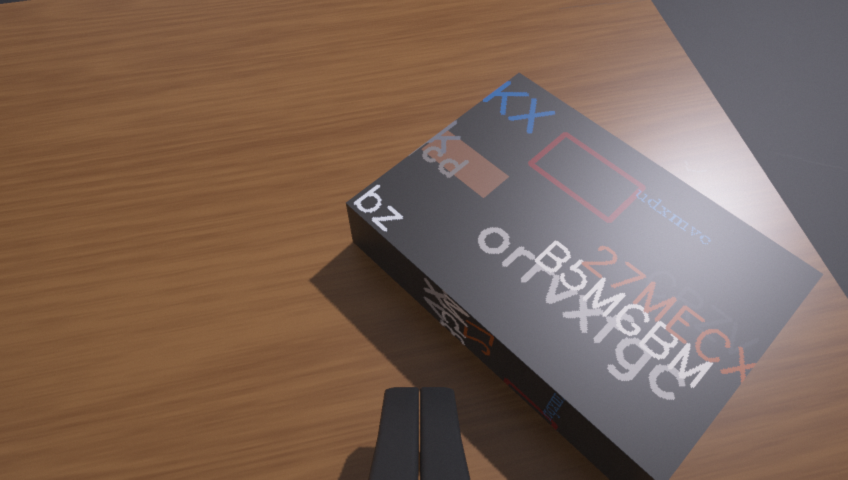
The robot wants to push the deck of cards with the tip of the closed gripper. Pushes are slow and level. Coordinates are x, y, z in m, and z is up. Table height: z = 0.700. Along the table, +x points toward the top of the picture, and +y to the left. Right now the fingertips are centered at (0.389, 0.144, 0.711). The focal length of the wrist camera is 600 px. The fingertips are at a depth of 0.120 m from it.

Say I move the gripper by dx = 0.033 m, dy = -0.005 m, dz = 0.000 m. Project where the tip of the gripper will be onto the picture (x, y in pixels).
(443, 255)

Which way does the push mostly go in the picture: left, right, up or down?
up

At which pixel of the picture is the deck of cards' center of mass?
(568, 256)

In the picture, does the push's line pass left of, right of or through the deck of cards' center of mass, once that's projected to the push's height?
Left of it

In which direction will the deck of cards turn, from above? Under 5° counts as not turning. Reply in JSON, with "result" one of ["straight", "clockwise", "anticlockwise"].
{"result": "clockwise"}

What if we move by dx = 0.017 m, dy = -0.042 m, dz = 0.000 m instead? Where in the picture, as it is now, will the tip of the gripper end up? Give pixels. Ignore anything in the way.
(613, 320)

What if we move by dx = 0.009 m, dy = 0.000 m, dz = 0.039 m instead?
(419, 260)
